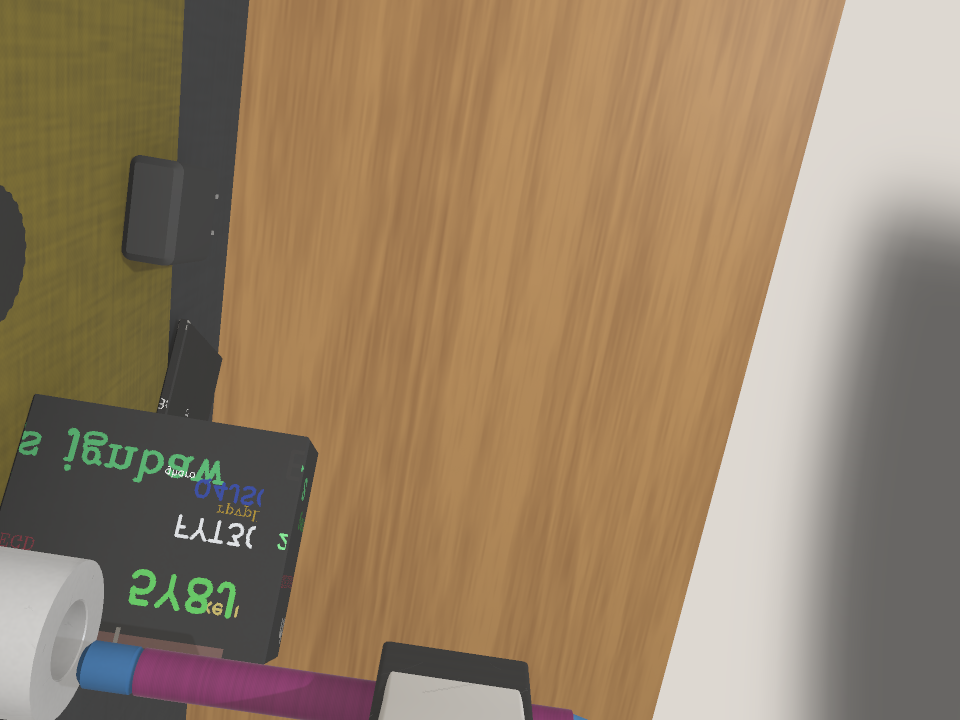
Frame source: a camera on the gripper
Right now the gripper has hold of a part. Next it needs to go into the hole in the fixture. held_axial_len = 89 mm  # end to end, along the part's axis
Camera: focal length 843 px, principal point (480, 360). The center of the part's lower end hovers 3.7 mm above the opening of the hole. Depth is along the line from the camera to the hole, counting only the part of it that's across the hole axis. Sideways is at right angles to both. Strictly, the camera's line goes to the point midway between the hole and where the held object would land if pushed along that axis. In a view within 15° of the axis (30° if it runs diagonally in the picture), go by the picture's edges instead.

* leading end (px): (83, 663)
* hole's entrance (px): (70, 639)
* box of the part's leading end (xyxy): [76, 645, 91, 680]
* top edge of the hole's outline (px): (82, 600)
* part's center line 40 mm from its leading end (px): (337, 699)
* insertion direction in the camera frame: [-0.99, -0.16, -0.05]
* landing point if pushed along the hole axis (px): (60, 659)
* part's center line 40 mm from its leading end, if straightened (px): (337, 699)
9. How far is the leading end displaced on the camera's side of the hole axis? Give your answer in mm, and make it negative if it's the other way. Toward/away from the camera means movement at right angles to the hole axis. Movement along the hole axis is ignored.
1.6
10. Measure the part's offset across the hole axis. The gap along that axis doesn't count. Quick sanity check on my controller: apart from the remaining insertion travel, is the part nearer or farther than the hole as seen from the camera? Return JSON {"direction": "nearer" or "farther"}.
{"direction": "nearer"}
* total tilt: 0°
